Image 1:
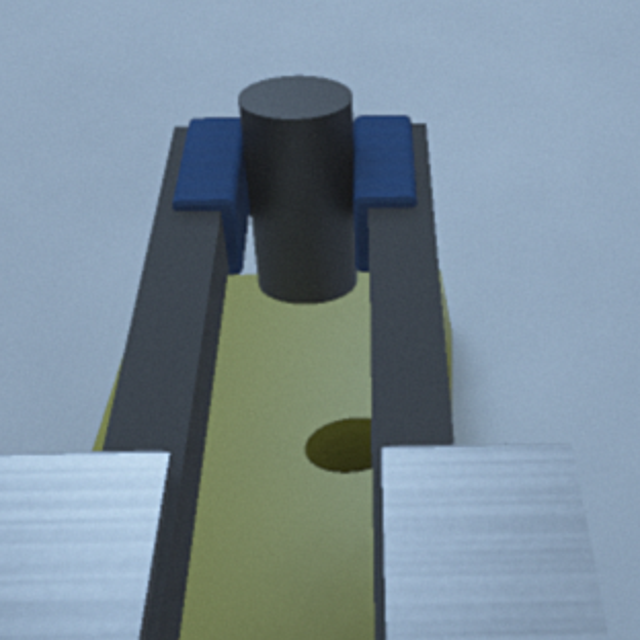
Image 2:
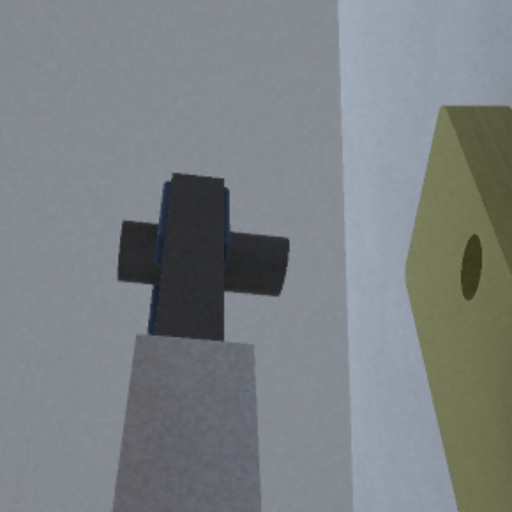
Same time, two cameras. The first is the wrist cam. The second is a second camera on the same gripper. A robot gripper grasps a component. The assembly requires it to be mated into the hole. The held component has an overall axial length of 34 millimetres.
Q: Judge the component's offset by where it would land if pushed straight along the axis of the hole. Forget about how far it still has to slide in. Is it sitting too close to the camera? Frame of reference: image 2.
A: Yes
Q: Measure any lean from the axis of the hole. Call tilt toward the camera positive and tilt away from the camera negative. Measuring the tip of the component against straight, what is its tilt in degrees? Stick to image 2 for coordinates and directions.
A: -7°
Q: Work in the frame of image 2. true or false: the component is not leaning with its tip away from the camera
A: false
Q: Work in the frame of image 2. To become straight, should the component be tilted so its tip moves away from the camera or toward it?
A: It should be tilted so its tip moves toward the camera.
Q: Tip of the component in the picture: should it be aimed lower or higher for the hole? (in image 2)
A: higher
